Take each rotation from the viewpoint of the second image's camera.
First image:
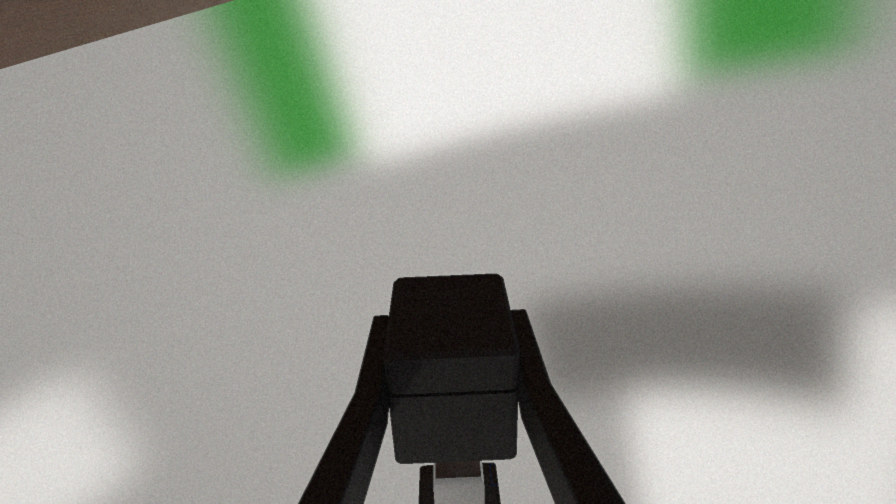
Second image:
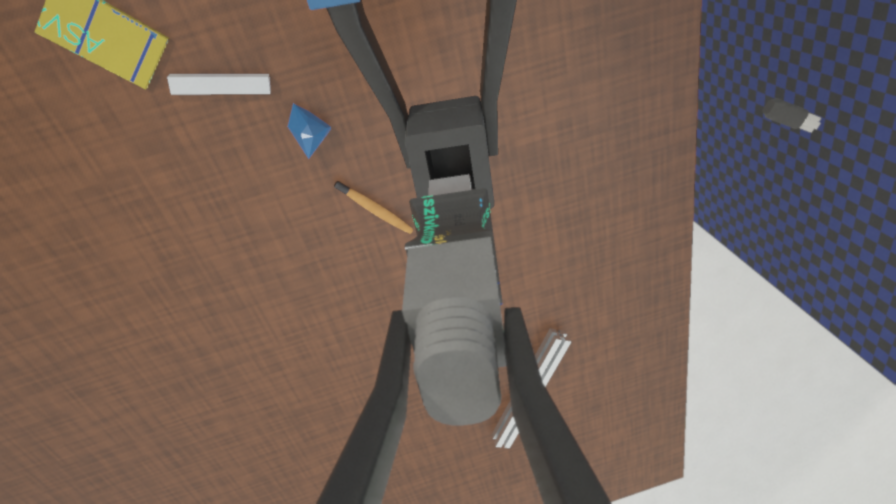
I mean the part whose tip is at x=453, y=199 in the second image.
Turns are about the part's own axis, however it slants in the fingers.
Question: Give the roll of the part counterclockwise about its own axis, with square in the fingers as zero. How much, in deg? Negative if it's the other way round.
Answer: 7
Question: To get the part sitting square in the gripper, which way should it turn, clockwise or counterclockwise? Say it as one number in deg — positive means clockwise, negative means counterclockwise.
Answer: 7
